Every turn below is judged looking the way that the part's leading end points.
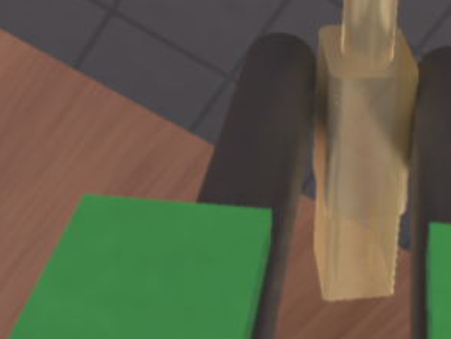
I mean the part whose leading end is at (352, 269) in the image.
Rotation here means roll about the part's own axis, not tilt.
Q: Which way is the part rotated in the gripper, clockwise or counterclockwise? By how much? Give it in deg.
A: 13 degrees counterclockwise
